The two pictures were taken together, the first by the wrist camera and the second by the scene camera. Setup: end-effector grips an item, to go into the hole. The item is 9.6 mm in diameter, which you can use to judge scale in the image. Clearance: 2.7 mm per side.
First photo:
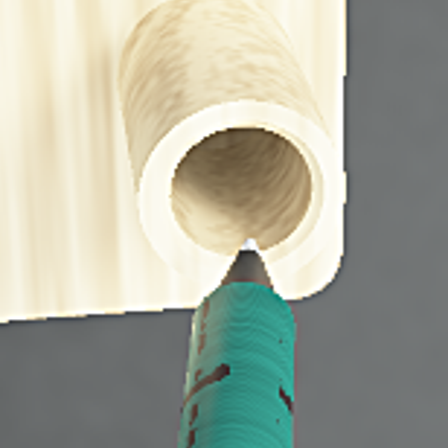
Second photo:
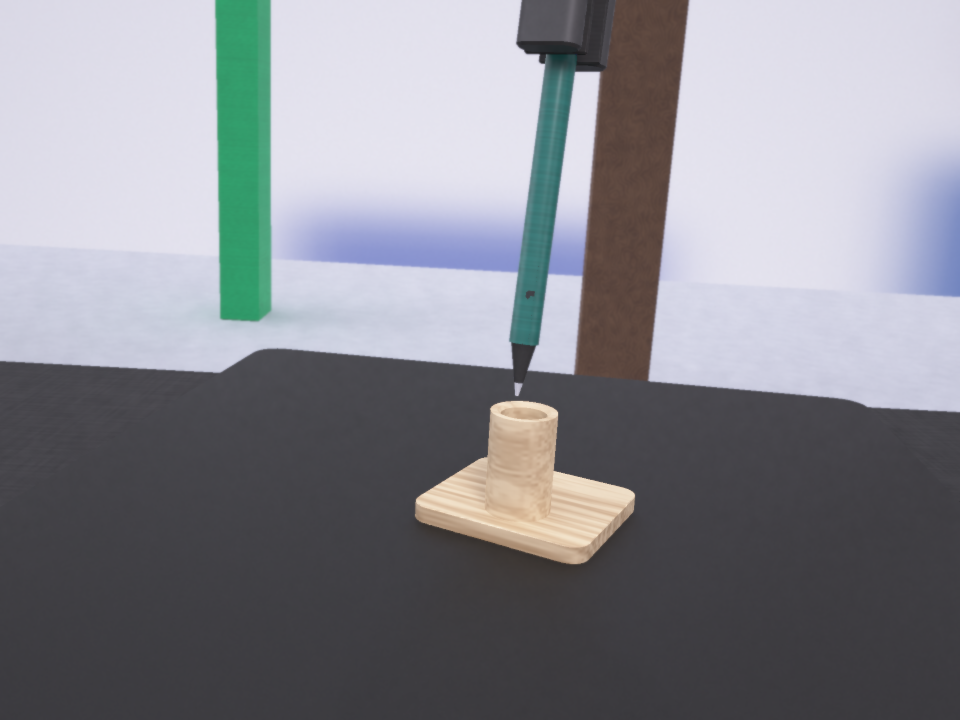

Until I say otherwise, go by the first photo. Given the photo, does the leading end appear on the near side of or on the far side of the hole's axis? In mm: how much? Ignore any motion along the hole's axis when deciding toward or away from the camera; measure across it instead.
Far side, 3 mm
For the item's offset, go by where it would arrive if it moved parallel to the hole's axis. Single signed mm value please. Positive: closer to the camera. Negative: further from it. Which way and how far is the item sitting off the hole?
-3
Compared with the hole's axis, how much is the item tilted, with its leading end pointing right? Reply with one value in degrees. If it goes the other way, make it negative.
9
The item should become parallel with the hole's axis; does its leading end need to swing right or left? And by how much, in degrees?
Left, 9 degrees
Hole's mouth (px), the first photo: (242, 196)
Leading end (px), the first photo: (250, 242)
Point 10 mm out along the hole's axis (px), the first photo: (255, 240)
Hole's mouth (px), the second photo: (524, 411)
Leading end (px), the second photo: (516, 395)
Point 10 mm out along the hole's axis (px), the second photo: (526, 381)
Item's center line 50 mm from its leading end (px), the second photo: (537, 239)
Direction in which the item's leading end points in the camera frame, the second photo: [-0.13, 0.99, 0.10]
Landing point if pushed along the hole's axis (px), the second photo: (515, 409)
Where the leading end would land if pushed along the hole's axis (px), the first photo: (244, 222)
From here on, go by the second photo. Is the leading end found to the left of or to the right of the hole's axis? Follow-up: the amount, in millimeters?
Left, 3 mm
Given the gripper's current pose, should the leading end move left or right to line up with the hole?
Right
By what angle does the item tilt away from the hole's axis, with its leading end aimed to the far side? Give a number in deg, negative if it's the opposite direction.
-9
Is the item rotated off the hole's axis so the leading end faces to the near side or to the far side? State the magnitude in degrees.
Near side, 9 degrees
